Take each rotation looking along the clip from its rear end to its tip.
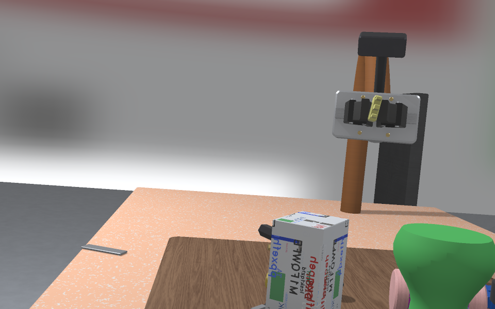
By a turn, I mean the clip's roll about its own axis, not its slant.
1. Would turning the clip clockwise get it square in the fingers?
yes

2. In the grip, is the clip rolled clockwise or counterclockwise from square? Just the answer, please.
counterclockwise
